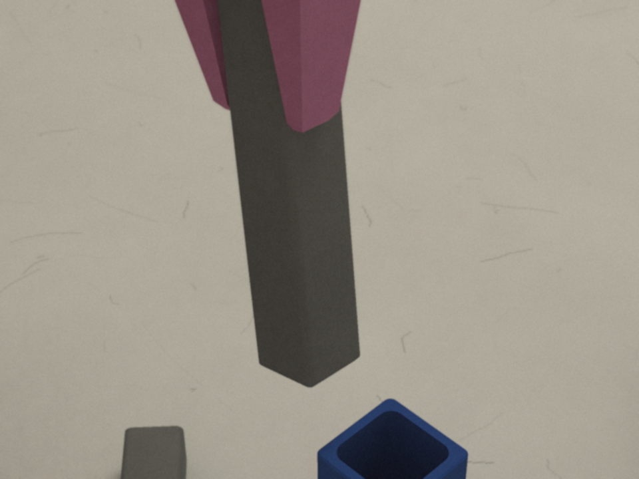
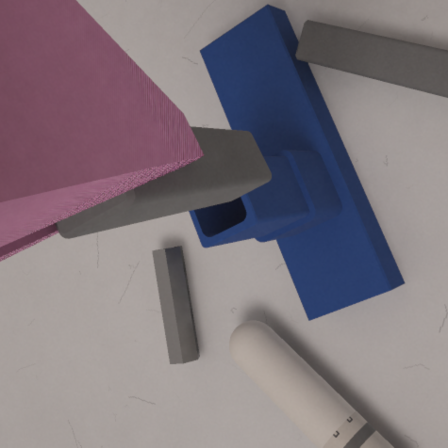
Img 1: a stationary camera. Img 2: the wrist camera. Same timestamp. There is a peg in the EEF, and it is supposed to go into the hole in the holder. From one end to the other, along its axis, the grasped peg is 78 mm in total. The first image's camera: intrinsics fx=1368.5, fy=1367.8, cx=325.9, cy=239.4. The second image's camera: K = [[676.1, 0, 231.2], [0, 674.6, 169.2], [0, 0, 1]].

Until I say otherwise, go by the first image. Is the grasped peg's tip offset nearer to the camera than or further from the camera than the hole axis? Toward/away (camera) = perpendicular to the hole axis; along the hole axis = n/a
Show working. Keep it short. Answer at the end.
The first image: tip at (309, 362), hole at (392, 452)
The second image: tip at (238, 166), hole at (216, 203)
Let g be the gap along the axis, d the offset away from the first image's camera, and s the offset to the right in the first image
s ≈ -15.7 mm
In the first image it looks 15.9 mm out along the axis: 0.66 g + 0.75 d + 0.03 s = 15.9
In the second image it looks -6.7 mm out along the axis: 0.56 g - 0.73 d + 0.39 s = -6.7
Solving: g = 12.8 mm, d = 10.6 mm
So: further

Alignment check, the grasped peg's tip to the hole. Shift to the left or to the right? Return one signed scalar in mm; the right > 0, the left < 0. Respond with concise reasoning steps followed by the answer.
Tip at (309, 362), hole at (392, 452)
Gap along the axis ≈ 12.9 mm
Pushed straight in, it lands at (310, 409)
Its miss has a component of 82.3 px to the left
Scale that way ≈ 5.24 px/mm
Offset = 82.3 / 5.24 = 15.7 mm
So: 15.7

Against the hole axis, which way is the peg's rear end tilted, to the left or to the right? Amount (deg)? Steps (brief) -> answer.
Tip at (309, 362)
30 mm back along its center line: (296, 219)
If it were straight, that would be at (307, 240)
The difference has a component of 12.8 px to the left
At about 5.69 px/mm, that's 12.8 / 5.69 = 2.2 mm
Its rear end leans asin(2.2 / 30) = 4° that way, so its tip points to the right
So: left, 4 deg

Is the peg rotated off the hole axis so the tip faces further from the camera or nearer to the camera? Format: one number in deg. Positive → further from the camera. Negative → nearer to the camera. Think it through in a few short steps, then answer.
If it were straight, the peg would be seen about 45° from end-on
It's seen about 58° from end-on
Its rear end leans 58 - 45 = 13° further from the camera, so its tip points nearer to the camera
So: -13

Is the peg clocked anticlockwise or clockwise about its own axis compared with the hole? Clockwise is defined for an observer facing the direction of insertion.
anticlockwise
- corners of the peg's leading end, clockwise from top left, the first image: (262, 366), (309, 338), (357, 359), (310, 388)
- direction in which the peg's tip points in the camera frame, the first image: [0.07, 0.89, 0.45]
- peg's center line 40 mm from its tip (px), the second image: (178, 171)
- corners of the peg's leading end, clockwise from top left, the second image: (208, 155), (248, 133), (270, 177), (228, 198)
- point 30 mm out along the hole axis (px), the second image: (150, 210)
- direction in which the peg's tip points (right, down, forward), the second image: [0.32, -0.03, 0.95]
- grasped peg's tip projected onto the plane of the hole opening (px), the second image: (263, 165)
